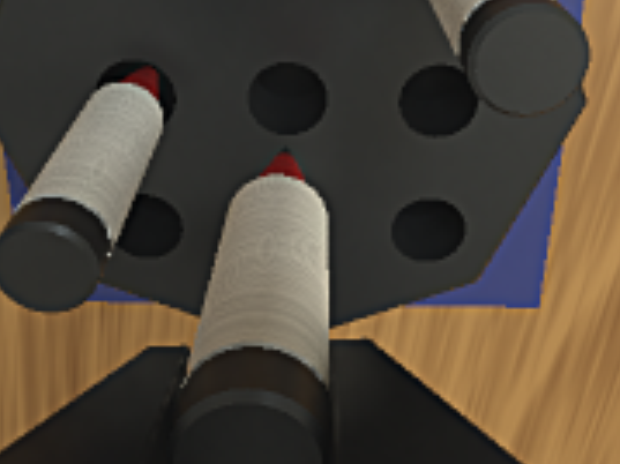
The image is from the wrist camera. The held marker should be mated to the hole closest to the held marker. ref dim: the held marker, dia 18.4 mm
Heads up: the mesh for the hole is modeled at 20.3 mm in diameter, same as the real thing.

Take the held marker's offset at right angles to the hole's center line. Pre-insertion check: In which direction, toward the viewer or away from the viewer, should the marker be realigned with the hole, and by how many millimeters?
Toward the viewer, 3 mm
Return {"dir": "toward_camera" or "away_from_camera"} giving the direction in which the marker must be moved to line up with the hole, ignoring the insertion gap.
{"dir": "toward_camera"}
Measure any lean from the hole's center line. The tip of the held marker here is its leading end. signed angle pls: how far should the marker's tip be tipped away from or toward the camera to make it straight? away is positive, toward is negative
-6°
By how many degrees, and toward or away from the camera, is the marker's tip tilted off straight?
6 degrees, away from the camera.
